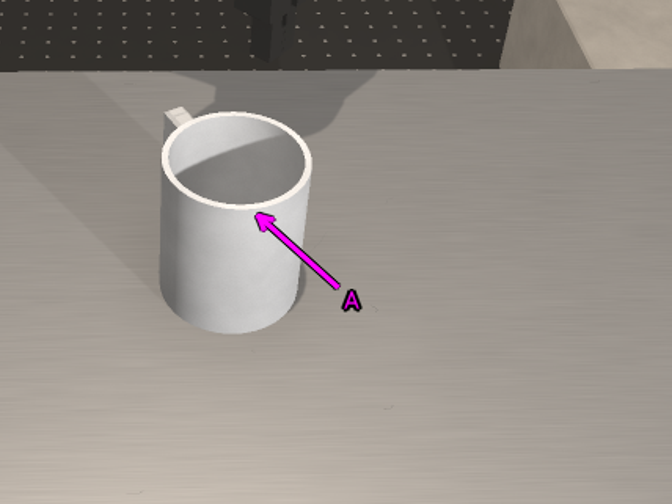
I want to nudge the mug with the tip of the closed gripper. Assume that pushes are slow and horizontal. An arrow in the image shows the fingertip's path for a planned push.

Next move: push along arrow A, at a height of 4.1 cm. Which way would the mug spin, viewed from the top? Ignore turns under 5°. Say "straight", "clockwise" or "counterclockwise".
counterclockwise
